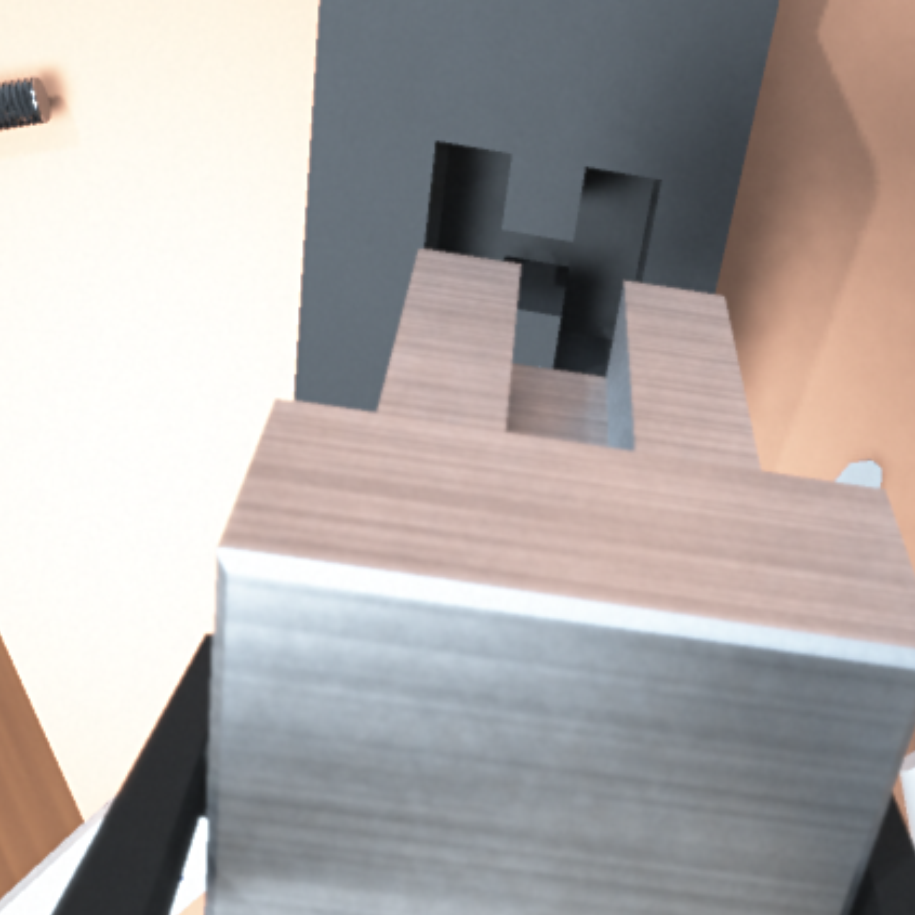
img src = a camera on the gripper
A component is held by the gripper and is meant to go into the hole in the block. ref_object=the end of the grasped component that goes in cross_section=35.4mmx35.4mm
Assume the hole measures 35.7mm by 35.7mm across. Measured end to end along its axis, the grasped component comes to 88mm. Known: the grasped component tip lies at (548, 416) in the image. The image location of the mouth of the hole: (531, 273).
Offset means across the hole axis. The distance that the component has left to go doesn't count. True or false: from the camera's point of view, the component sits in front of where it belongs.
True
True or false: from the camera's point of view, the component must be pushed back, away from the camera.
True
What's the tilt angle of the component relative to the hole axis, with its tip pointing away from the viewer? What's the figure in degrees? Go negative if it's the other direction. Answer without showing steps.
-1
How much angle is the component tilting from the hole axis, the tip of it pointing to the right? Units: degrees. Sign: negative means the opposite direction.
-3
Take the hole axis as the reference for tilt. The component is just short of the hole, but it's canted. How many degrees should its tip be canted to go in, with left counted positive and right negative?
-3°
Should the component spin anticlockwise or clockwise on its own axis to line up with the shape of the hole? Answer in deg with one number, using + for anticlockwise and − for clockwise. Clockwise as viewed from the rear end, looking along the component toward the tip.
0
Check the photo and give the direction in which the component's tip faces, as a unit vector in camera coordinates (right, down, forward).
[0.03, -0.60, 0.80]
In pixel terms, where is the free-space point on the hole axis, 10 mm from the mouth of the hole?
(527, 293)
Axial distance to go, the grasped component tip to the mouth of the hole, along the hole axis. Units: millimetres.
75.7 mm
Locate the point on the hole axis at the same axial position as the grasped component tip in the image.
(489, 464)
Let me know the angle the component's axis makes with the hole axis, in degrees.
3 deg
